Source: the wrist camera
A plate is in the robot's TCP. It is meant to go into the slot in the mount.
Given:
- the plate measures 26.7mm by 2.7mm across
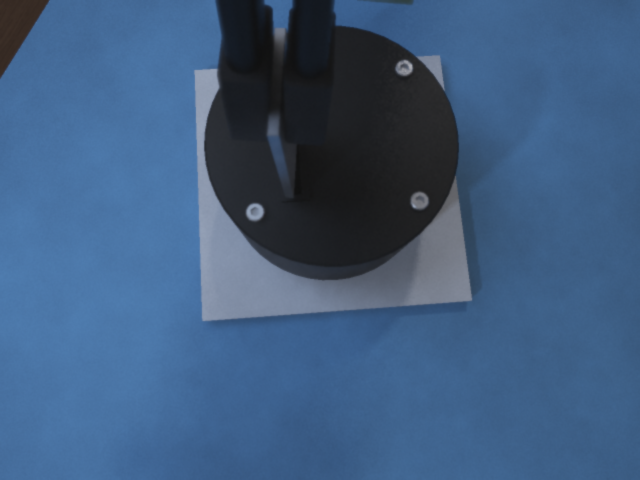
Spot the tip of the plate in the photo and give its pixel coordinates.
(291, 159)
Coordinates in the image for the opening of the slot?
(292, 153)
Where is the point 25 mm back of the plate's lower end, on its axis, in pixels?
(286, 130)
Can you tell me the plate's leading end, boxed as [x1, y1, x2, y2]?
[285, 122, 298, 198]
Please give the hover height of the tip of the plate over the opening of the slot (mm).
3
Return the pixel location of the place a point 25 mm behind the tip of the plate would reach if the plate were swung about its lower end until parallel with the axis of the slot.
(288, 130)
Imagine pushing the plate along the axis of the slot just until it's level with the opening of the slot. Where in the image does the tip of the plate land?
(292, 163)
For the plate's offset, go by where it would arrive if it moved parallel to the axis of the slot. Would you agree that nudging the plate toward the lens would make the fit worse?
Yes
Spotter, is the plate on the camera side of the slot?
Yes
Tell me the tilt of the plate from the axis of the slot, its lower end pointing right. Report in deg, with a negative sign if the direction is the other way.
1
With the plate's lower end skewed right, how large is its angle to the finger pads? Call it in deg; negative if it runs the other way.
4
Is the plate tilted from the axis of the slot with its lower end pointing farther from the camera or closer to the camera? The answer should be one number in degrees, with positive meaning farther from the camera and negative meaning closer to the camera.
0
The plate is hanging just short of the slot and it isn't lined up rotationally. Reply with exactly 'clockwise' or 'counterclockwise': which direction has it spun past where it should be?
clockwise
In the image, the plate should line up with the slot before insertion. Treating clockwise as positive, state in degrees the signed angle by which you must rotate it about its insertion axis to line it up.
-7°
